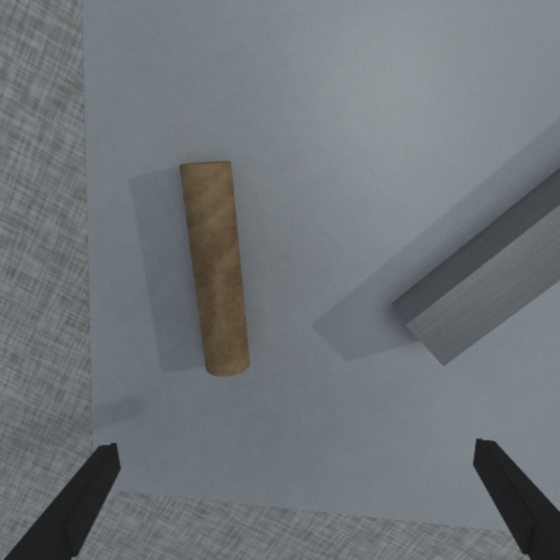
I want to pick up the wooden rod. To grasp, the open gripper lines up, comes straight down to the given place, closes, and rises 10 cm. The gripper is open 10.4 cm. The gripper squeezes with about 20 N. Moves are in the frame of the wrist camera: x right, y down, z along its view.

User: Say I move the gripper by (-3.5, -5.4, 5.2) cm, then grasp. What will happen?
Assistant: It slips out of the fingers as they lift.

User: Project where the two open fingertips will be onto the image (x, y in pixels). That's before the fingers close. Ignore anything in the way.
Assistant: (81, 274) and (331, 268)

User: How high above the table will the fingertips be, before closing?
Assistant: 1.8 cm

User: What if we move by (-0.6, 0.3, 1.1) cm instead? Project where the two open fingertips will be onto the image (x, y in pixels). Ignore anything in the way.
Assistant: (114, 450) and (440, 447)

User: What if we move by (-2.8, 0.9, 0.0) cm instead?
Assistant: (25, 484) and (377, 481)

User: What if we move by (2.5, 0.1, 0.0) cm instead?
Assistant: (203, 459) and (559, 455)

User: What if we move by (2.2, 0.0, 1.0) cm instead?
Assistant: (199, 442) and (529, 438)

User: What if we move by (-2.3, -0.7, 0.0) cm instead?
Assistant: (41, 431) and (394, 427)

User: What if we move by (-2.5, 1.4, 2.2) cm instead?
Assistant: (71, 469) and (372, 466)
